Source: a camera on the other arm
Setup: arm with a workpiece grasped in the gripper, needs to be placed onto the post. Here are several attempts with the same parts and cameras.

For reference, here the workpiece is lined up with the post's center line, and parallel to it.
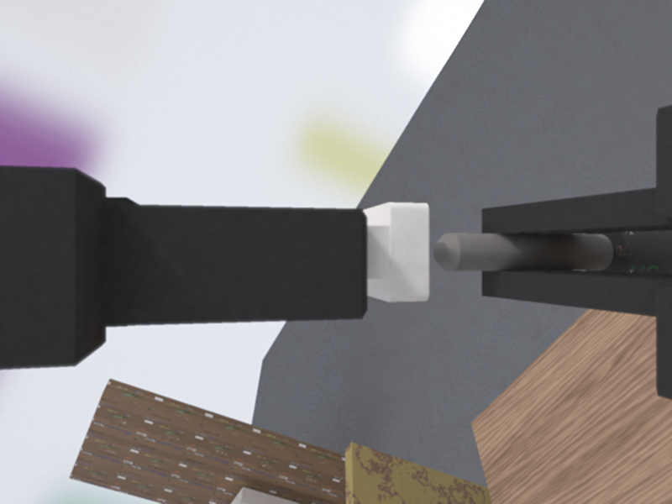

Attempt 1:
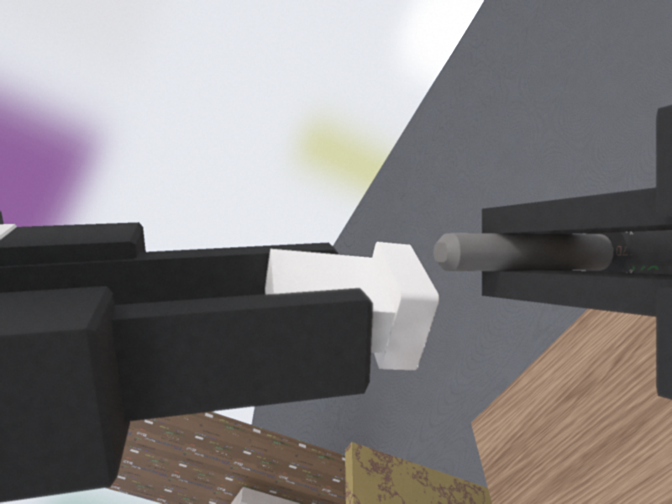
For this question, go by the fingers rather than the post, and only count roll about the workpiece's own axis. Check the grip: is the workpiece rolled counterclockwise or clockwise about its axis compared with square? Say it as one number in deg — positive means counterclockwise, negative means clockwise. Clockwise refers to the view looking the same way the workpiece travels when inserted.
-11

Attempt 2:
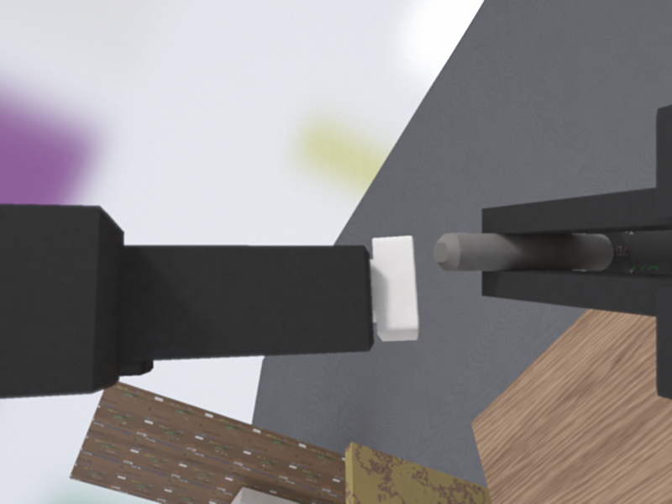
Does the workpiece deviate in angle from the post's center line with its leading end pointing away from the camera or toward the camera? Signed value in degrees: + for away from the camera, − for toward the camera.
-20
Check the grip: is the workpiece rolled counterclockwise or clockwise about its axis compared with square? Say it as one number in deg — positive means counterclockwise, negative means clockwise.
4

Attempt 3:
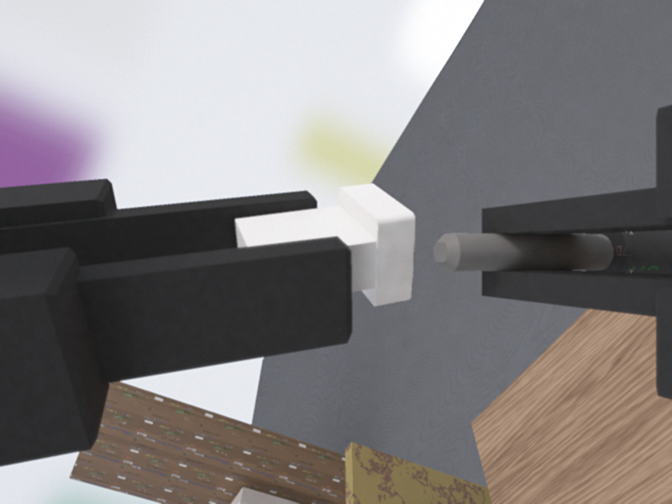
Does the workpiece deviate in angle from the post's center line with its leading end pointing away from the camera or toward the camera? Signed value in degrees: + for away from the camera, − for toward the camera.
5
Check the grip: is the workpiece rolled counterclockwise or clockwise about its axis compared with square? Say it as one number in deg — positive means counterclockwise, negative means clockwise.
0

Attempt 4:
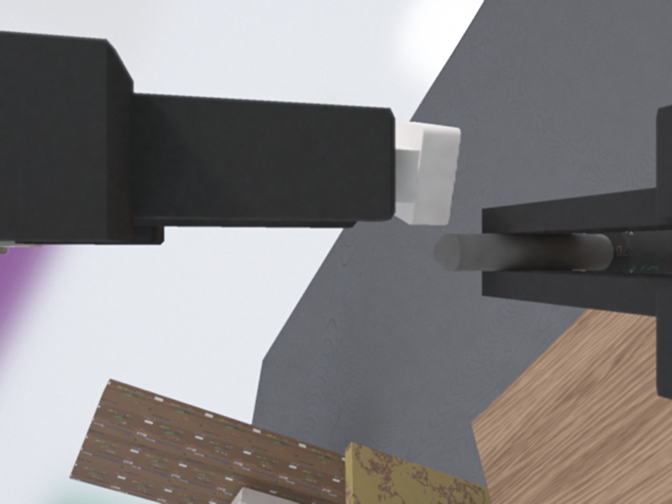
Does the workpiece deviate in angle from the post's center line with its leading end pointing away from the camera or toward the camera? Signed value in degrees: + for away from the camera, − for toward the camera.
3
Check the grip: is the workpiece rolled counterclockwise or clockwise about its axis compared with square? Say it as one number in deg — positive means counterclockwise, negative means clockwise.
-17

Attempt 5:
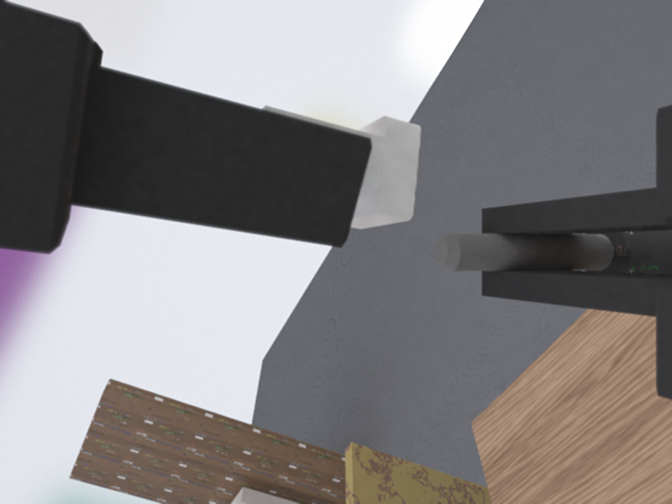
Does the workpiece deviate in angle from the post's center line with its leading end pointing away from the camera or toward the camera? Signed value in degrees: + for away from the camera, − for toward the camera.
12
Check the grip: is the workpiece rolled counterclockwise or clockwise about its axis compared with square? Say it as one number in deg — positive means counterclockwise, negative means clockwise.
21

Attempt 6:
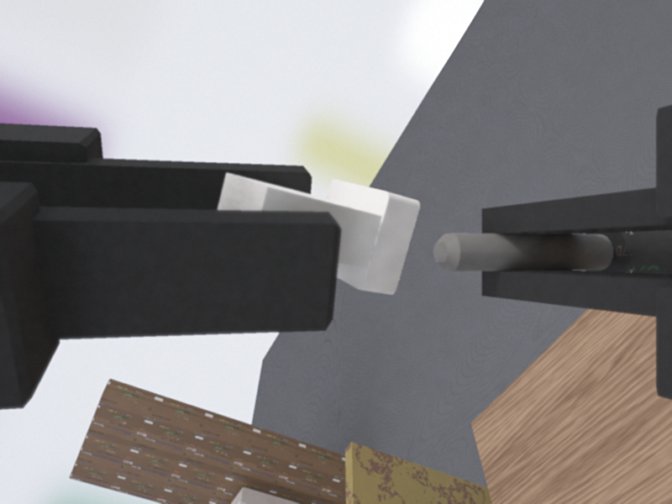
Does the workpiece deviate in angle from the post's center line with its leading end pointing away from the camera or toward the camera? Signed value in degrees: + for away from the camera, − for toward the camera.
20
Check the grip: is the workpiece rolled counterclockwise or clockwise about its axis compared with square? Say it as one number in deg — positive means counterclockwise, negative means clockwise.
14
